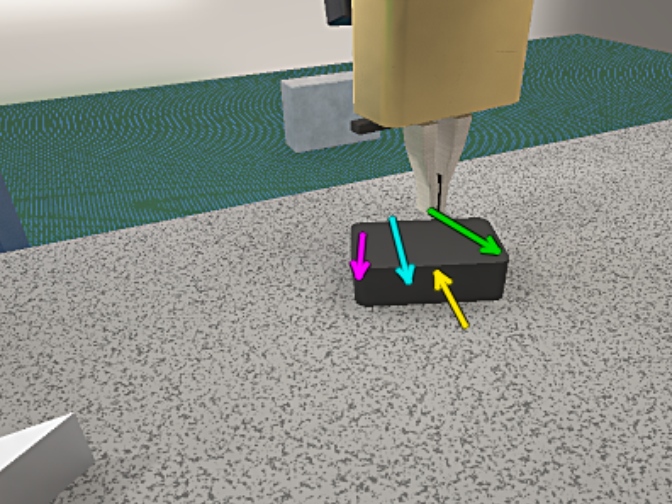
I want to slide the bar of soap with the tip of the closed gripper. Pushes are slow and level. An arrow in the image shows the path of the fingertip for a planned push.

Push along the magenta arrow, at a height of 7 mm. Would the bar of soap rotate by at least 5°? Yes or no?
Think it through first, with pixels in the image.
The push goes from [362, 234] to [358, 276].
In the image, it goes mostly down.
The center of mass is at [424, 259]. Projected to the push's height, it's at [424, 268].
The push's line passes left of the center of mass.
Pushing down, left of the center of mass, turns it counterclockwise.
Answer: Yes
